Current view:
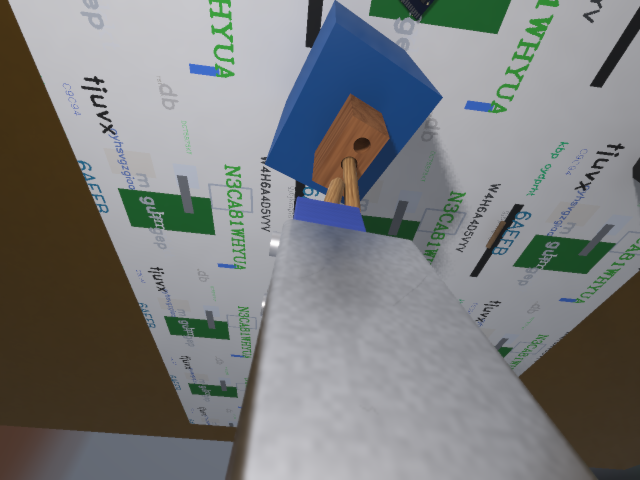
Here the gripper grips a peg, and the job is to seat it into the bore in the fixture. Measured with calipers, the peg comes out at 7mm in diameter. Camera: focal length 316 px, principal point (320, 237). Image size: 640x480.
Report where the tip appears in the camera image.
(338, 182)

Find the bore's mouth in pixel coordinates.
(362, 145)

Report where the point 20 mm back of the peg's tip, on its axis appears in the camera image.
(332, 199)

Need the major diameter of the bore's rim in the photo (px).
18 px

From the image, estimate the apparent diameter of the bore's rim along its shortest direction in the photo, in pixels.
16 px

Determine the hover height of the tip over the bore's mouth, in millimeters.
21.1 mm

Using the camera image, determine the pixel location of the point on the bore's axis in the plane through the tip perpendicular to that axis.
(365, 165)

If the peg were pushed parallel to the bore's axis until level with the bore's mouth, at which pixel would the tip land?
(337, 161)

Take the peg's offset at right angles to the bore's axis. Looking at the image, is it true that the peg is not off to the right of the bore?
Yes

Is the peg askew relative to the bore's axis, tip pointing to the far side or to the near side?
far side

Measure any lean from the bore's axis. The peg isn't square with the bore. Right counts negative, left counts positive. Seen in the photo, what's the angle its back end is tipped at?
6°

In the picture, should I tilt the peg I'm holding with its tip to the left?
Yes

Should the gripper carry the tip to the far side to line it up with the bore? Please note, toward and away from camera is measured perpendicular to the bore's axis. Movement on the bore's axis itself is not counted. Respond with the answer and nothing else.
no
